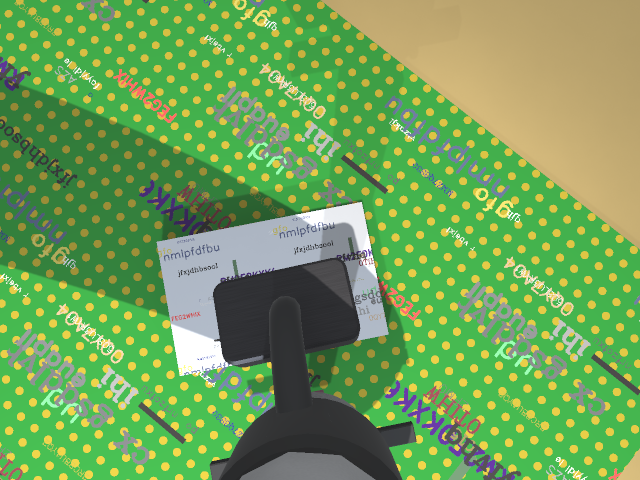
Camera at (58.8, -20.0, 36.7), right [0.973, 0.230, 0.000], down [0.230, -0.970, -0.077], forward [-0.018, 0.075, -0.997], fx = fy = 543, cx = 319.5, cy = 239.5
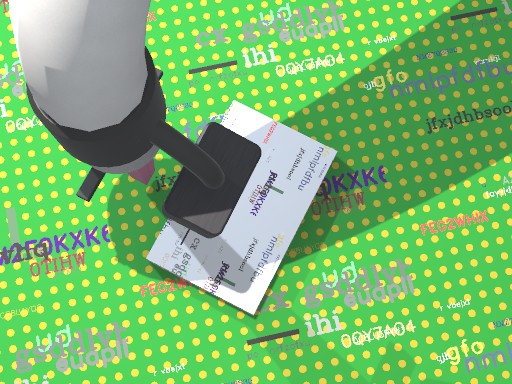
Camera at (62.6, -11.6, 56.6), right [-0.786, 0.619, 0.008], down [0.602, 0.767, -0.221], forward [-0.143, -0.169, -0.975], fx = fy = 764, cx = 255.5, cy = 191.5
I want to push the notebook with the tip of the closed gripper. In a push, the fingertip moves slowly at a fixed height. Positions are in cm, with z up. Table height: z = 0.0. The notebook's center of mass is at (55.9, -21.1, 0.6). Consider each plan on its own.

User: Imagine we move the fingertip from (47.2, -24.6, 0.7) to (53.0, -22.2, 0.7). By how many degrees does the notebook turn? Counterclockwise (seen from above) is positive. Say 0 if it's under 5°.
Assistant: 0

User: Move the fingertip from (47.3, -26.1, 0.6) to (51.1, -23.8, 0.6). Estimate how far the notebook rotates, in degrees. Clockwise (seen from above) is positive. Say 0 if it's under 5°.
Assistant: 0

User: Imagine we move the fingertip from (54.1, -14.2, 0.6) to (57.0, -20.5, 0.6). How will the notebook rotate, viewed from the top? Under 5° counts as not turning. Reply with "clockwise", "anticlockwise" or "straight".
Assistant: clockwise

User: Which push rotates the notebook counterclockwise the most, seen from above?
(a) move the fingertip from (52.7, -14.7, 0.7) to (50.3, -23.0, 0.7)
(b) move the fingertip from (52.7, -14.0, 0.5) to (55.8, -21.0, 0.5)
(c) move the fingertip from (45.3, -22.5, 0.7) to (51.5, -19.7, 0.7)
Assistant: (a)

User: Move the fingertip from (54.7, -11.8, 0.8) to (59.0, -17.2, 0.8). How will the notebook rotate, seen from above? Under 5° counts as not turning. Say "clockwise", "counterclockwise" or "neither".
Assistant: clockwise

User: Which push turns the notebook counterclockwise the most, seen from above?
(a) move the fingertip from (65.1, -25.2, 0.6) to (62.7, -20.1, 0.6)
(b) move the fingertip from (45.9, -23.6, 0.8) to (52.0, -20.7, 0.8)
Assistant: (a)

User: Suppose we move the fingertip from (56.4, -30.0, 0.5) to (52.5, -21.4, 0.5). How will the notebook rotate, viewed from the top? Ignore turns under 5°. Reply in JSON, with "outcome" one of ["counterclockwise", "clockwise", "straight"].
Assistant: {"outcome": "clockwise"}

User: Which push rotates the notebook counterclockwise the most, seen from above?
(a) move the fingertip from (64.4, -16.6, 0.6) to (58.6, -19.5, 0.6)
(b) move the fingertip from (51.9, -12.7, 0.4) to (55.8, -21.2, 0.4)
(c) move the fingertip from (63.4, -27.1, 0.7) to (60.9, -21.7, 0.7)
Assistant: (c)
